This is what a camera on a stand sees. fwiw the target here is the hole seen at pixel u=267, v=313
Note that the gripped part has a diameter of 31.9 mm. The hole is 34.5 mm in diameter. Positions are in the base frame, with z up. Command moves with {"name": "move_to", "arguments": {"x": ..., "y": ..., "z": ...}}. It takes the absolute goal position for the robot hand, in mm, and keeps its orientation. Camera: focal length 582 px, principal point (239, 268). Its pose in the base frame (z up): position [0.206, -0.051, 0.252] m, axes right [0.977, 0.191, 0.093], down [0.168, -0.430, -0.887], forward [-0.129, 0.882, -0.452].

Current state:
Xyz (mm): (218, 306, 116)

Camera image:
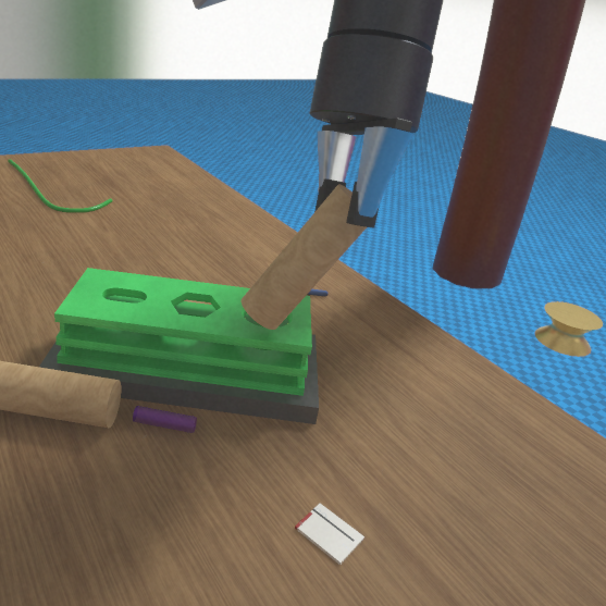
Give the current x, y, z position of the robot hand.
(218, 306, 116)
